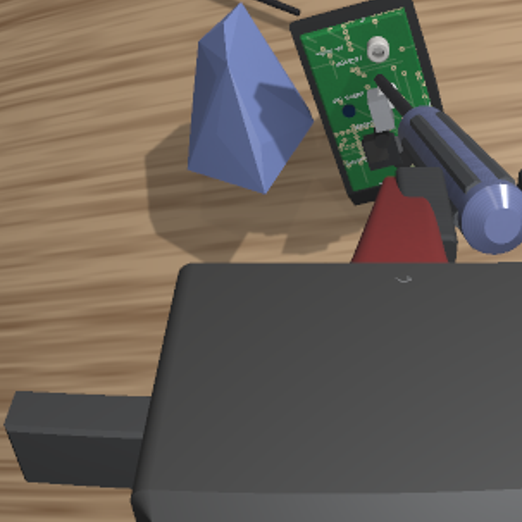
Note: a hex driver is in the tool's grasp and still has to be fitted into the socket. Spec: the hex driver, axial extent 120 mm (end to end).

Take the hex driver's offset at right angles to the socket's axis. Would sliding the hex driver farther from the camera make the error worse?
No
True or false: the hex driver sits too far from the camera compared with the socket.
False
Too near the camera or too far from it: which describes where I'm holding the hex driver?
Too near the camera.
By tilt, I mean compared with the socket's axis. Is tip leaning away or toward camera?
away
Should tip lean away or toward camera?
toward
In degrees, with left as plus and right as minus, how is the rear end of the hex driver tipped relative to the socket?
-7.4°
